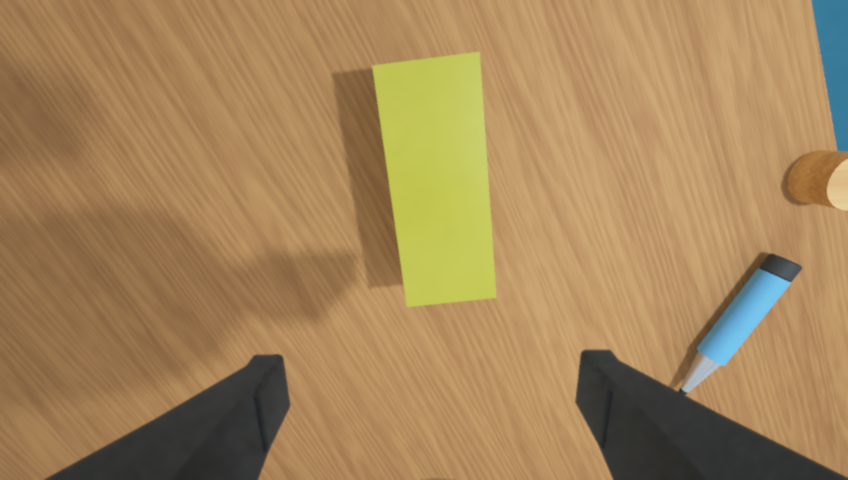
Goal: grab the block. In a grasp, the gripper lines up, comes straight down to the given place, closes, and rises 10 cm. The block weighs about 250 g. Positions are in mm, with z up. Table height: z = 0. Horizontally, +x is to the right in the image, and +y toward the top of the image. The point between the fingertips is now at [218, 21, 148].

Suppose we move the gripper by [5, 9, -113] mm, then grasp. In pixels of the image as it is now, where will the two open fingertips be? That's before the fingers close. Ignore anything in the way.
[366, 234] and [510, 232]

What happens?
It's held firmly, and lifts cleanly.

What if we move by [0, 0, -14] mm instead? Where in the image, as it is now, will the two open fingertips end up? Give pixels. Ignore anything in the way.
[303, 352] and [560, 348]

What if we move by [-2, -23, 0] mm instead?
[289, 447] and [561, 444]
